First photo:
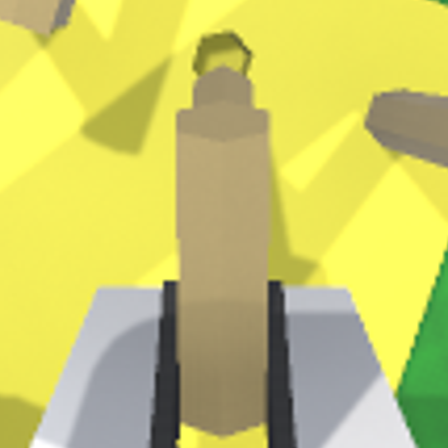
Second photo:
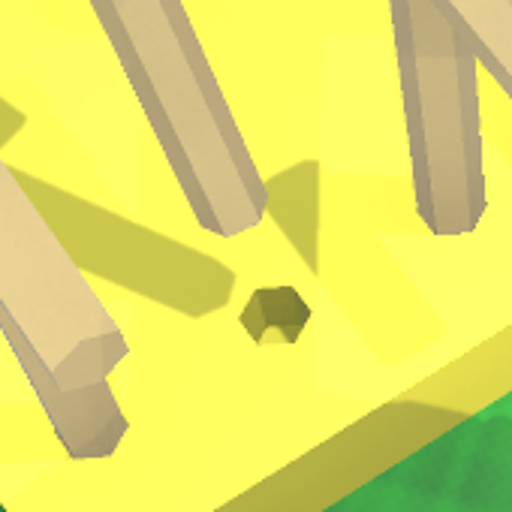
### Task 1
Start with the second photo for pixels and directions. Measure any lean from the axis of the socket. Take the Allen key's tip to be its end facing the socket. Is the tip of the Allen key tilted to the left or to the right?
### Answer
The tip is tilted to the right.

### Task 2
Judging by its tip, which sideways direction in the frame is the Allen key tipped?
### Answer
Right

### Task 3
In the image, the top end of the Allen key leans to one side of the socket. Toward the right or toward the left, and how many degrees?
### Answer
Toward the left, 7°

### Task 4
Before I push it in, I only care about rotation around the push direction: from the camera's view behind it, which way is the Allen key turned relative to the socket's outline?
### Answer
Counterclockwise

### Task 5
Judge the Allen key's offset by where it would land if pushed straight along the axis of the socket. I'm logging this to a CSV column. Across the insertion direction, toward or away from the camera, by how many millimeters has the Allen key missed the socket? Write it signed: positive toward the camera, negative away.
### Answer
-4.8

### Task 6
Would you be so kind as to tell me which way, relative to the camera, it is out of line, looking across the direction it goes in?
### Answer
Away from the camera

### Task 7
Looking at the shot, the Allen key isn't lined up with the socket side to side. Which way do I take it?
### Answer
Right

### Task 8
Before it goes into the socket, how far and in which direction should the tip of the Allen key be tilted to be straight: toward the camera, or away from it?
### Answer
19° away from the camera
